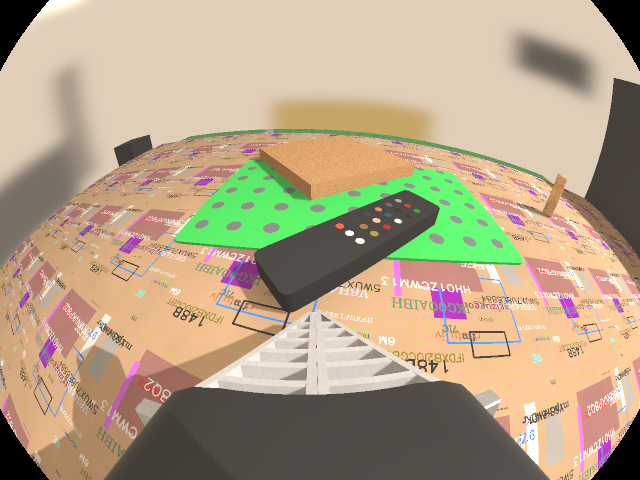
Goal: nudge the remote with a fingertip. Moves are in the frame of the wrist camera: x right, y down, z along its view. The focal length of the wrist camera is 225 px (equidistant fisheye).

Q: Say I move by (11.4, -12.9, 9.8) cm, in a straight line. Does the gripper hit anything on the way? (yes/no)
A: no
